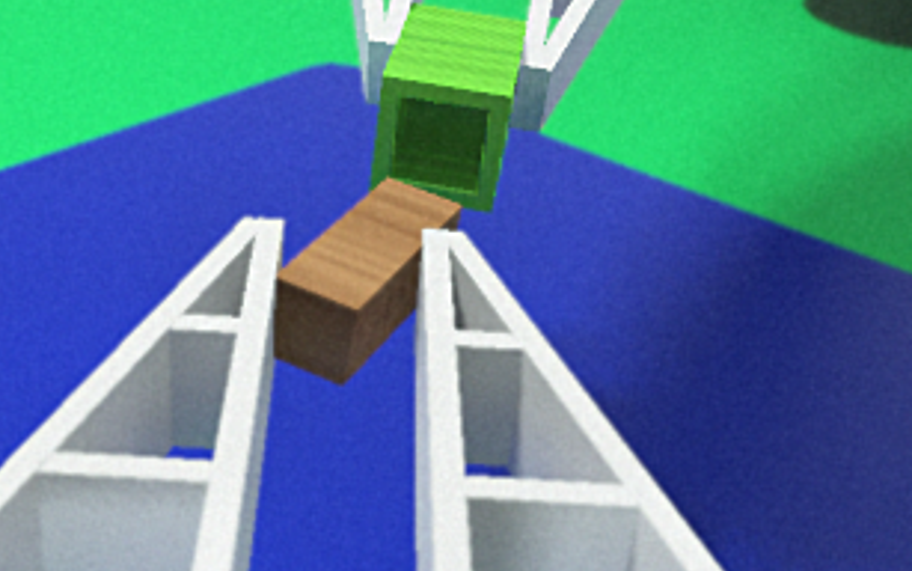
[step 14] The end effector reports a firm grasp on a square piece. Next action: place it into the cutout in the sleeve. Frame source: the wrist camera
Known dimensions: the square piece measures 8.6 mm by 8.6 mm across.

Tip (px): (417, 227)
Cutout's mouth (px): (438, 145)
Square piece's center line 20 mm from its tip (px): (332, 309)
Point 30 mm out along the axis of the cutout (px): (398, 278)
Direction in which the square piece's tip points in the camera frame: [0.43, -0.48, 0.77]
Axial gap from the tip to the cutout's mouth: 13 mm
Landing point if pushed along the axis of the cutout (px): (433, 171)
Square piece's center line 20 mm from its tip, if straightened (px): (388, 325)
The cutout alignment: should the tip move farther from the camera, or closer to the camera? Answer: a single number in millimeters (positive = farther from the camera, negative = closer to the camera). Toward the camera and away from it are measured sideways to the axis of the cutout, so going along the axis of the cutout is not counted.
-3
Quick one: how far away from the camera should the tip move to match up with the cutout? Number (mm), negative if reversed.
-3
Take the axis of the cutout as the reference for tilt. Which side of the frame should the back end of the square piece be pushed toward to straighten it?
Right
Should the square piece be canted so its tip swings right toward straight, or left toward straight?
Left
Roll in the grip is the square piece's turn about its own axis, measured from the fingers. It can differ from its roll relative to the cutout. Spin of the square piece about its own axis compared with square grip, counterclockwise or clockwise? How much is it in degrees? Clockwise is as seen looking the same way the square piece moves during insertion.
Clockwise, 7°
